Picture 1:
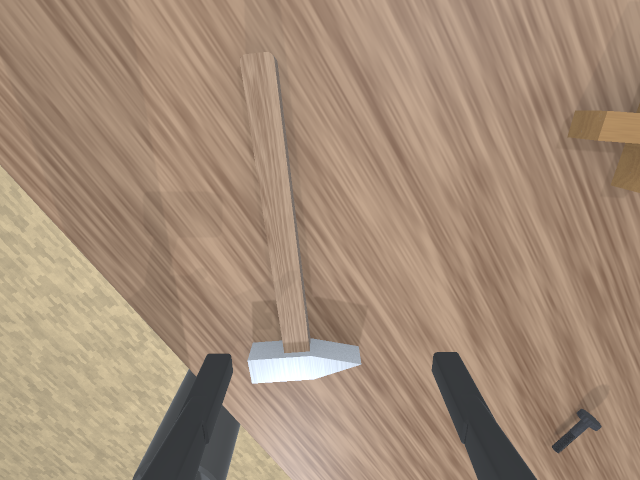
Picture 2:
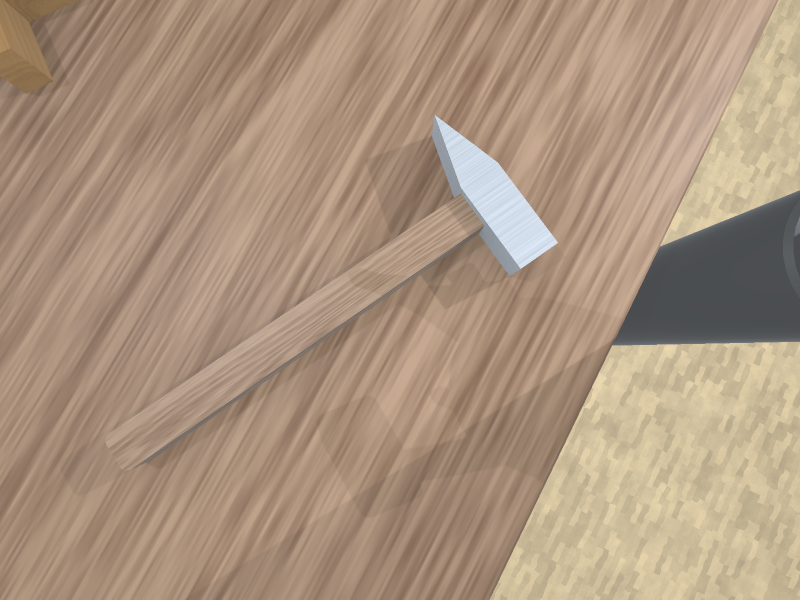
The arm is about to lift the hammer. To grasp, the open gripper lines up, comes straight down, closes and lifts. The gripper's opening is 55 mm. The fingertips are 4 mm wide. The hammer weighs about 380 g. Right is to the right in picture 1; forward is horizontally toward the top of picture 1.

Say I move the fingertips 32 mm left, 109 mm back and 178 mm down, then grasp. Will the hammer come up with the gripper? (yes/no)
yes

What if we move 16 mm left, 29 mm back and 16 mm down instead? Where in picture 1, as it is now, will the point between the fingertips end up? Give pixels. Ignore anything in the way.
(283, 399)

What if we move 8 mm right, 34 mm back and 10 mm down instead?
(354, 426)
